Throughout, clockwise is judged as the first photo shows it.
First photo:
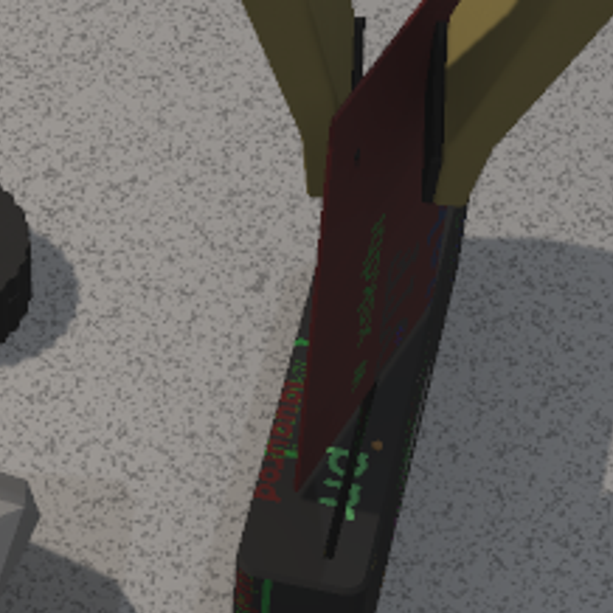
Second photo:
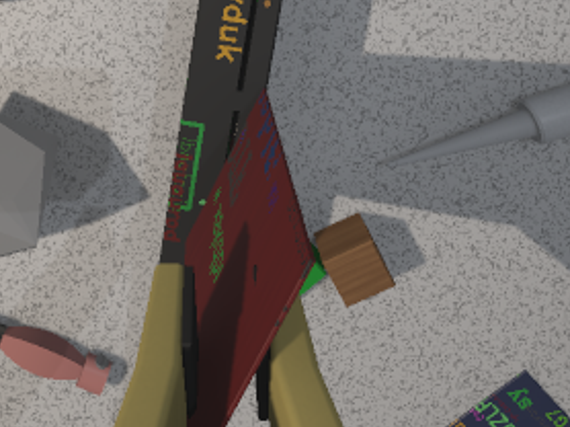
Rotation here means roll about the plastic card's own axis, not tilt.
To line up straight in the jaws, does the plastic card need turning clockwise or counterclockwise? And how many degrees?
27° counterclockwise
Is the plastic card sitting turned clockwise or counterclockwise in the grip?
clockwise
